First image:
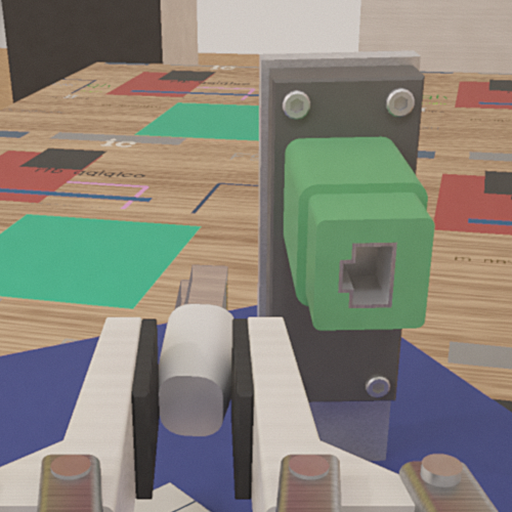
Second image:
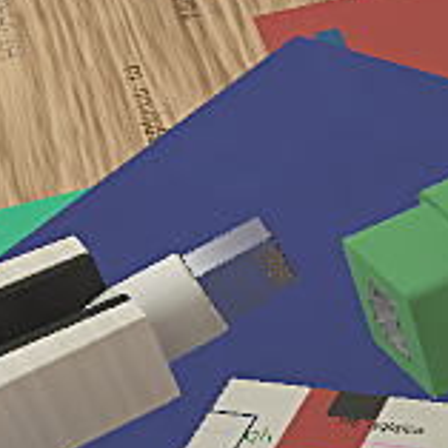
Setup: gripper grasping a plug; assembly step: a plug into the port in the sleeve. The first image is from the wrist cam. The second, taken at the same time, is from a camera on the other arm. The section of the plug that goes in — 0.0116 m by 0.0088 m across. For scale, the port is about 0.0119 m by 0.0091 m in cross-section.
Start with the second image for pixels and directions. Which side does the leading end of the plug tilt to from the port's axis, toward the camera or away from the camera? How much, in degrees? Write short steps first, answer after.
If it were straight, the plug would be seen about 77° from end-on
It's seen about 87° from end-on
Its tail end leans 87 - 77 = 10° away from the camera, so its leading end points toward the camera
=> toward, 10°
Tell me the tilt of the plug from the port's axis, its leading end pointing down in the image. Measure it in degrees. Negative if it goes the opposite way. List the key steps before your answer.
Leading end at x=279, y=249
20 mm back along its center line: x=177, y=305
If it were straight, that would be at x=173, y=296
The difference has a component of 9.5 px down in the image
At about 6.11 px/mm, that's 9.5 / 6.11 = 1.6 mm
Its tail end leans asin(1.6 / 20) = 5° that way, so its leading end points up in the image
=> -5
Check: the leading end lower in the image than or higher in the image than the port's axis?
higher
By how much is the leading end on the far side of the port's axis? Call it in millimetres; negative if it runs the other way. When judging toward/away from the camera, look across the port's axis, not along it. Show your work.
The second image: leading end at x=279, y=249, port at x=389, y=320
The first image: leading end at x=210, y=291, port at x=372, y=275
Let g be the gap along the axis, d the offset away from the second image's camera, and s the offset downward in the second image
s ≈ -18.2 mm
In the second image it looks 10.7 mm out along the axis: 0.96 g + 0.26 d + 0.01 s = 10.7
In the first image it looks -28.8 mm across the axis (right is positive): -0.97 d + 0.22 s = -28.8
Solving: g = 4.4 mm, d = 25.6 mm
=> 25.6
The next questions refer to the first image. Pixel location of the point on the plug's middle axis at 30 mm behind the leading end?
x=193, y=390
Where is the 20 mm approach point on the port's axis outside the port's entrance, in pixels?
x=390, y=319
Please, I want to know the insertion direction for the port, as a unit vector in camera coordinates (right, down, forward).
[0.01, -0.48, 0.88]
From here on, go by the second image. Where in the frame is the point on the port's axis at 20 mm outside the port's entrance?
x=281, y=371
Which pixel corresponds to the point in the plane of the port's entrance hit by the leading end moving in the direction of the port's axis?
x=302, y=240
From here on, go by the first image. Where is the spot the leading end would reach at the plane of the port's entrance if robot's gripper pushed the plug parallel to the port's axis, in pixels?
x=210, y=282
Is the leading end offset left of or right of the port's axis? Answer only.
left
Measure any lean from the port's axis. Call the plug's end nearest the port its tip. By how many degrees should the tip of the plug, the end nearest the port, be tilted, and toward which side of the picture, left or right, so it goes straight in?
8° to the left
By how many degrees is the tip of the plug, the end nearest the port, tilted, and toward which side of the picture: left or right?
8° to the right
